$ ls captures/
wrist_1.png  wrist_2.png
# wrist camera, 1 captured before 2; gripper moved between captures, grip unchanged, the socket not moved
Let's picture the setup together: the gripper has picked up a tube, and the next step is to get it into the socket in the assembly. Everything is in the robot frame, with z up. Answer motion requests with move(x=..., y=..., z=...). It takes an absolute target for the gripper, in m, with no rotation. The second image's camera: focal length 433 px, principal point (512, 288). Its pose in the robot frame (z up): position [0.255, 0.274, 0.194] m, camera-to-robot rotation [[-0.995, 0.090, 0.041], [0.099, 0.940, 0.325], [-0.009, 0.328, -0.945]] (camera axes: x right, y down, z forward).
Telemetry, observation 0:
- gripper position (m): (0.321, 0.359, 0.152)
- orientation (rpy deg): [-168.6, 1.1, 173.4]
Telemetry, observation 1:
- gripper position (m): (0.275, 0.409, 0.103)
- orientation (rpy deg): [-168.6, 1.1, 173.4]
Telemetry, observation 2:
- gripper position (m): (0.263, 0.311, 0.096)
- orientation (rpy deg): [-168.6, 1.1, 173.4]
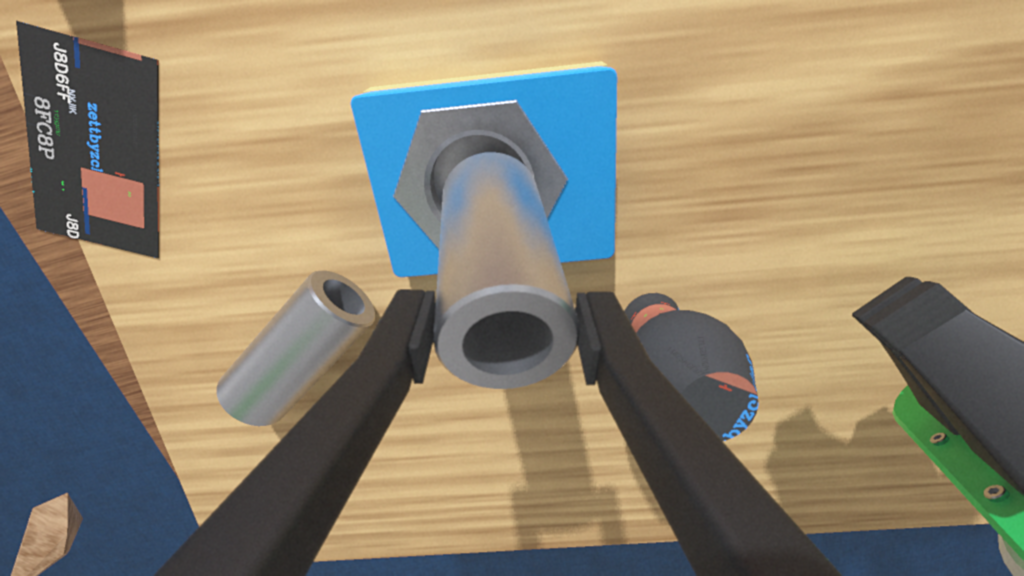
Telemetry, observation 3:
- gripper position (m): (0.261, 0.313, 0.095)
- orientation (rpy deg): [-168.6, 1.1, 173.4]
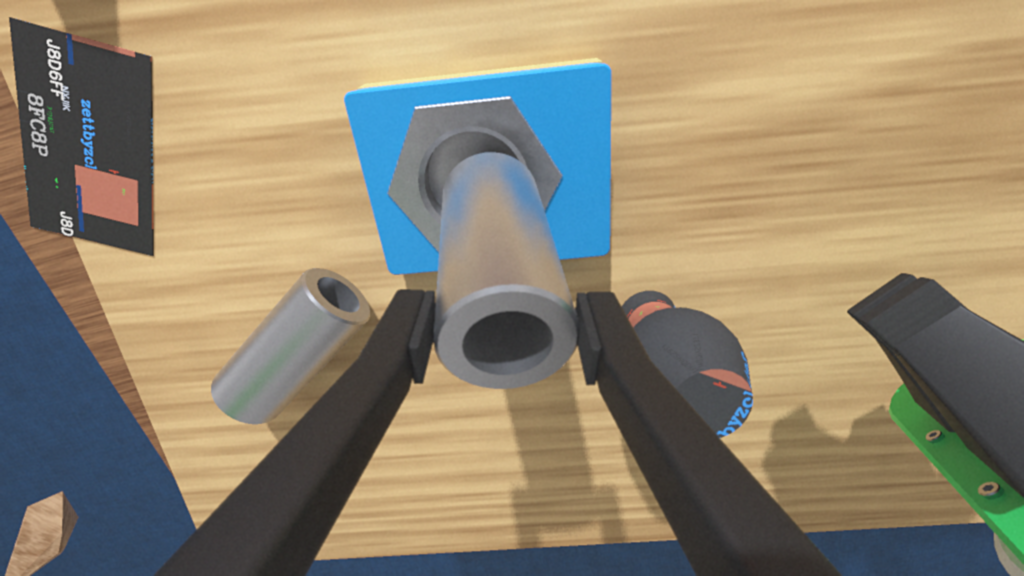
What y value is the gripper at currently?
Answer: 0.313

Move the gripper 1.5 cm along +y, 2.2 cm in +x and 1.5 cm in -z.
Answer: move(x=0.283, y=0.328, z=0.080)
